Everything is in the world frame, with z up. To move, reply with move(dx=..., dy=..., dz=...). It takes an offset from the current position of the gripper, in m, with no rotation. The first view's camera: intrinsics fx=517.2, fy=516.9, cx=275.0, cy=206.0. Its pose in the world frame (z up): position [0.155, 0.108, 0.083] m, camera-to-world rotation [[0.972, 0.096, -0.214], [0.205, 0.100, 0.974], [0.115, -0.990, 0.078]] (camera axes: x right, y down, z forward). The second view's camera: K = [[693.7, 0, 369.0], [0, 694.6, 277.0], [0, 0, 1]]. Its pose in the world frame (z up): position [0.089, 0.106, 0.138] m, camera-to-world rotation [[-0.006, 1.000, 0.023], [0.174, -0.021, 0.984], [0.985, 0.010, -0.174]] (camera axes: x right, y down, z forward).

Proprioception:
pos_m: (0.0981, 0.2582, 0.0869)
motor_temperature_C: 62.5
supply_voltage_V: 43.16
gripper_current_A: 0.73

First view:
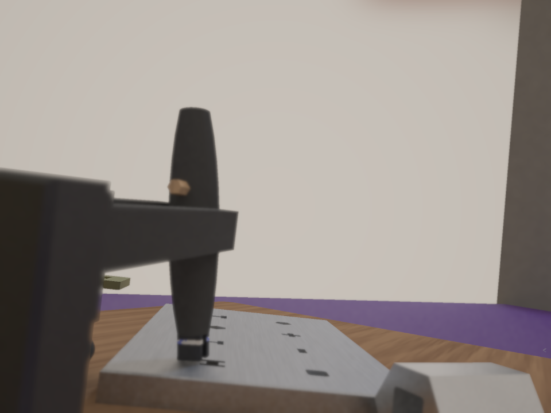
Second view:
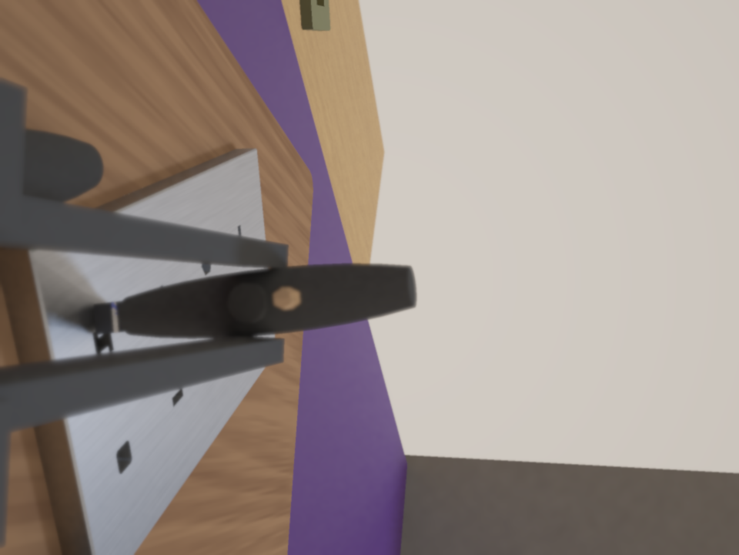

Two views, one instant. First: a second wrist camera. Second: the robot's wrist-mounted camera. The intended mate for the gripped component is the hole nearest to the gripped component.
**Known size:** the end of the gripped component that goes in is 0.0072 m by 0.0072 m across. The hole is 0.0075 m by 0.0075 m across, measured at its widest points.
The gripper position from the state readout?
(0.0981, 0.2582, 0.0869)
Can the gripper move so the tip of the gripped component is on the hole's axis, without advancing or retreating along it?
move(dx=0.0057, dy=0.0012, dz=0.0000)
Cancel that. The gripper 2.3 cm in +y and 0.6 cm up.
move(dx=0.0000, dy=0.0230, dz=0.0060)
